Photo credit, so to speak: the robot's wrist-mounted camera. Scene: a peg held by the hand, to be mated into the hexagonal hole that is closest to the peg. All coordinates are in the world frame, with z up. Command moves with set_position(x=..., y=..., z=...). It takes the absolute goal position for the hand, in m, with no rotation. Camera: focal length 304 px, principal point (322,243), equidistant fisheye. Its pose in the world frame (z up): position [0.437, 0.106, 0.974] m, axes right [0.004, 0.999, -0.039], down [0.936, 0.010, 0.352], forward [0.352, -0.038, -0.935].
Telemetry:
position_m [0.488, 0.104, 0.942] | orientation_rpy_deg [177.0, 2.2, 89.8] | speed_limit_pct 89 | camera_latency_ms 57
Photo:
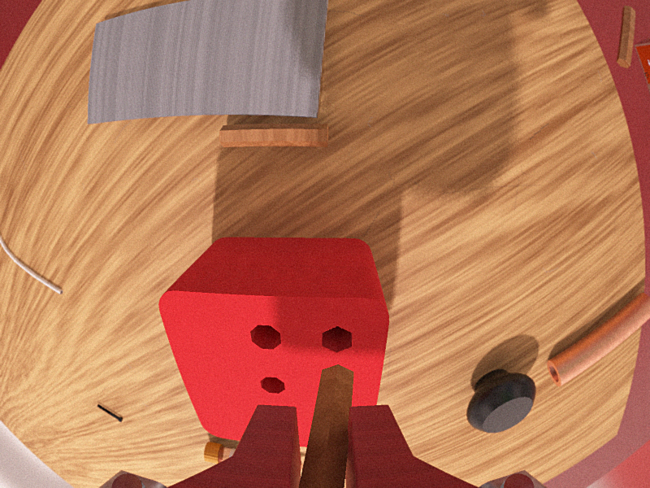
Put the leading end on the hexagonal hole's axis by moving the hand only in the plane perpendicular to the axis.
set_position(x=0.491, y=0.104, z=0.942)

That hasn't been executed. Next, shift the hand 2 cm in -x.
set_position(x=0.468, y=0.104, z=0.942)
